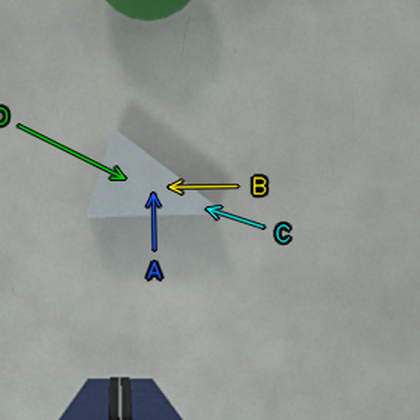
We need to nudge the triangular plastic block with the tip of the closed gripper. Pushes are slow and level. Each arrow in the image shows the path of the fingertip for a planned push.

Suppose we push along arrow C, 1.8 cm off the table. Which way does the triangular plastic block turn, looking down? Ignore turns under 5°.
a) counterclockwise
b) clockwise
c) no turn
c

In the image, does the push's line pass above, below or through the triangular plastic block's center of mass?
Through it

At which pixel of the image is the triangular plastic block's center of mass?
(140, 187)

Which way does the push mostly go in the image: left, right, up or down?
left
